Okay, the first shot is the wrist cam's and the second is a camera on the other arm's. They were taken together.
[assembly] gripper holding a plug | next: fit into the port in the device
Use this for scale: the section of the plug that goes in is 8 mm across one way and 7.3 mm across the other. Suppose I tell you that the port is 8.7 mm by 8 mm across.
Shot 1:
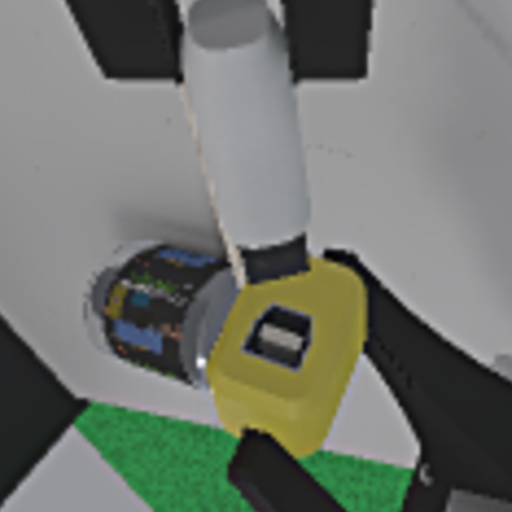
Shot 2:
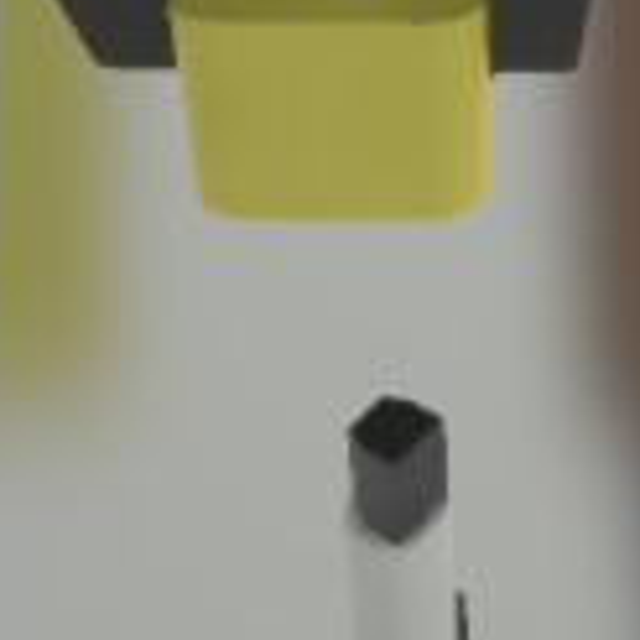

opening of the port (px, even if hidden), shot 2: [371, 171]
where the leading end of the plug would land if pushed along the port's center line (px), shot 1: [286, 342]
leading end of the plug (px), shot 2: [392, 426]
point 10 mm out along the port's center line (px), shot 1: [277, 309]

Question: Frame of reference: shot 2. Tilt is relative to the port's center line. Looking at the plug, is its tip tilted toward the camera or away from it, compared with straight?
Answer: toward

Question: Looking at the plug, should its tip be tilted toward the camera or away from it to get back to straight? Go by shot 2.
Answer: away
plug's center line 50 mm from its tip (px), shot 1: [229, 24]

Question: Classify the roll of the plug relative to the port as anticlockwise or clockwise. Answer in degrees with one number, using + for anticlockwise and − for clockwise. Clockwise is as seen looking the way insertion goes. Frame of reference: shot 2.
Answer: 35
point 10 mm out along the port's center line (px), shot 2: [376, 257]

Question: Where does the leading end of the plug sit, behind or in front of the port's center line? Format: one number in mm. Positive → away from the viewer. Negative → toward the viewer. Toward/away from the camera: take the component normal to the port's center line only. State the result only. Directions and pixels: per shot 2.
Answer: -1.3

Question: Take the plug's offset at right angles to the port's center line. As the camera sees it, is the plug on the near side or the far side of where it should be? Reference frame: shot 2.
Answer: the near side
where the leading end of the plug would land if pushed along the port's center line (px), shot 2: [378, 179]
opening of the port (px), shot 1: [280, 335]
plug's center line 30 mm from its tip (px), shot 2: [403, 611]
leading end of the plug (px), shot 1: [274, 254]

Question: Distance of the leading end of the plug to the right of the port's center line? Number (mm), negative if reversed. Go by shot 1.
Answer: 0.7
